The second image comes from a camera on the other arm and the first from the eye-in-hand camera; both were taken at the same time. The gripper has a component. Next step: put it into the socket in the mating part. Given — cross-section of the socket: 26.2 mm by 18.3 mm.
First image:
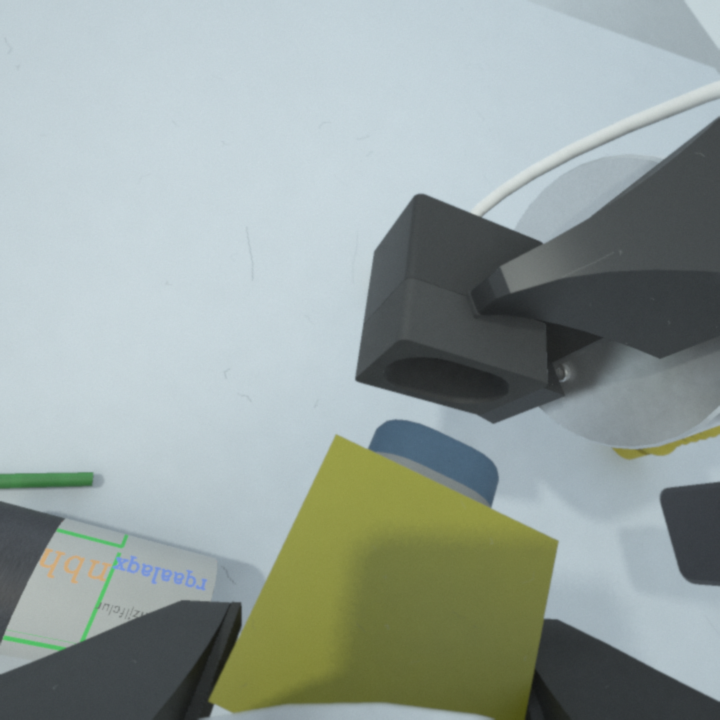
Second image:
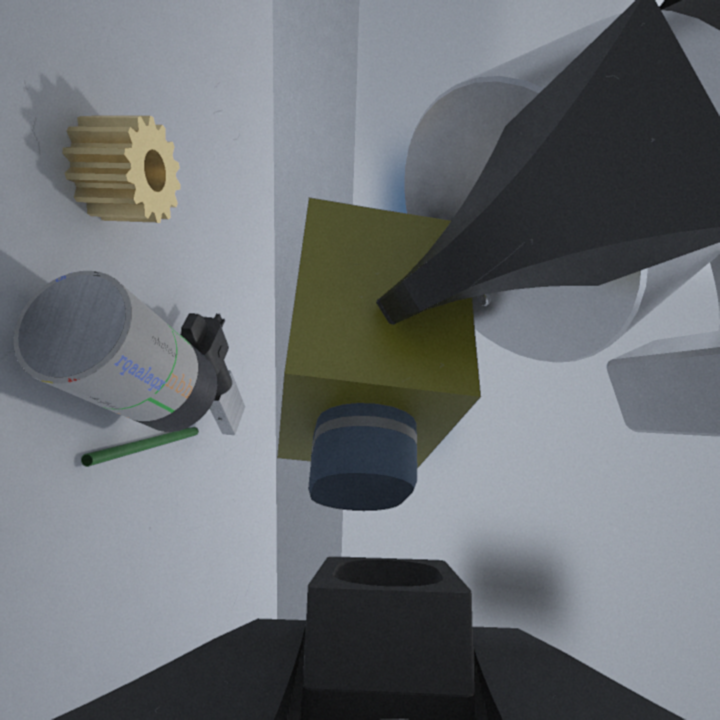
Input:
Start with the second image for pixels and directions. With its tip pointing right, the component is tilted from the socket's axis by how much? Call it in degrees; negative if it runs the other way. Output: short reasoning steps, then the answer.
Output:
Tip at (360, 494)
50 mm back along its center line: (369, 276)
If it were straight, that would be at (366, 238)
The difference has a component of 2.5 px right
At about 4.63 px/mm, that's 2.5 / 4.63 = 0.5 mm
Its rear end leans asin(0.5 / 50) = 1° that way, so its tip points left
So: -1
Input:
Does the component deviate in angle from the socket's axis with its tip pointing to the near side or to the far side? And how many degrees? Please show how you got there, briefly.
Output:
If it were straight, the component would be seen about 89° from end-on
It's seen about 105° from end-on
Its rear end leans 105 - 89 = 16° to the far side, so its tip points to the near side
So: 16° to the near side
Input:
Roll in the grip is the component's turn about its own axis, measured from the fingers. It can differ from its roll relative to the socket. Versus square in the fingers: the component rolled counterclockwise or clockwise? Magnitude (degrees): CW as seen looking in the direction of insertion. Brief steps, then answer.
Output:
Across its tip, its midline runs from (311, 489) to (407, 498)
Square in the fingers, that would run from (313, 487) to (403, 500)
So it's rolled about 12° clockwise
So: 12° clockwise
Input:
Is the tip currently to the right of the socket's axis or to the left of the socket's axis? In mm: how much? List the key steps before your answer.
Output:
Tip at (360, 494), socket at (387, 571)
Gap along the axis ≈ 12.8 mm
Pushed straight in, it lands at (358, 572)
Its miss has a component of 29.0 px left
Scale that way ≈ 5.8 px/mm
Offset = 29.0 / 5.8 = 5.0 mm
So: 5.0 mm left
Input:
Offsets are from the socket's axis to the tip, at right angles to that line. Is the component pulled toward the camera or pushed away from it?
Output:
pulled
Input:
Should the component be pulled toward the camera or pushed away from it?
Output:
pushed
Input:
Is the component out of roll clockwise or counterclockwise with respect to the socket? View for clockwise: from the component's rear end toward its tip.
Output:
counterclockwise
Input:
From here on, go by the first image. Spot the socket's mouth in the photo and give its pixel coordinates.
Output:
(446, 382)
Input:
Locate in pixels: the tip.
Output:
(437, 451)
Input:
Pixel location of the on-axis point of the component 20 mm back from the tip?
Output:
(403, 547)
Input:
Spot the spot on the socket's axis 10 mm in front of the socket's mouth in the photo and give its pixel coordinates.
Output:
(443, 430)
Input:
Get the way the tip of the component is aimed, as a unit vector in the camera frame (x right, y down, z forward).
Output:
[0.39, -0.78, 0.49]
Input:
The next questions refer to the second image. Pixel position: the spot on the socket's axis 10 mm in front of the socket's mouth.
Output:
(387, 511)
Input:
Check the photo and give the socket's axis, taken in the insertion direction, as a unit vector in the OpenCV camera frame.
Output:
[-0.03, 0.97, -0.25]
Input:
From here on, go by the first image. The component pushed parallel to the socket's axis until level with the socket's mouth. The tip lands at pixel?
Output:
(441, 391)
